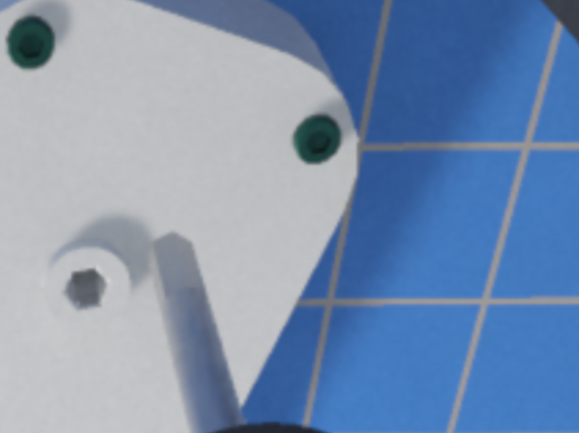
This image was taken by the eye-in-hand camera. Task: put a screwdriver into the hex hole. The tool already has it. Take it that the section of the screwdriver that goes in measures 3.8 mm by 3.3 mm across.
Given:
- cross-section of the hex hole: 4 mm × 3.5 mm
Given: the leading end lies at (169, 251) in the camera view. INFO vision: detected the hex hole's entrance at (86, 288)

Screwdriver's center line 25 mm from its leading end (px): (213, 413)
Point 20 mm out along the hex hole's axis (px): (106, 402)
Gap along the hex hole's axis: 13.5 mm
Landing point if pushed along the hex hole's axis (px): (151, 182)

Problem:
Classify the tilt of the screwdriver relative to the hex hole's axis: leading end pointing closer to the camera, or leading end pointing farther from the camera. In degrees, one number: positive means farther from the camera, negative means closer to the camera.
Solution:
0

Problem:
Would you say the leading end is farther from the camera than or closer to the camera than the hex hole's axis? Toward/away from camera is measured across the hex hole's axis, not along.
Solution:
Closer

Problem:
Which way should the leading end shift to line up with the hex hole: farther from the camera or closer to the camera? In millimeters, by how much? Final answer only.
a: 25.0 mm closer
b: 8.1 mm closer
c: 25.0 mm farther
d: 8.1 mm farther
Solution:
d

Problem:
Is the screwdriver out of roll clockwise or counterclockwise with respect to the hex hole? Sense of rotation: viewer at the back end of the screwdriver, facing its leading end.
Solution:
Counterclockwise

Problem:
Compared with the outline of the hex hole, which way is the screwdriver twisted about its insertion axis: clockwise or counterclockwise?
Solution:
It's twisted counterclockwise.
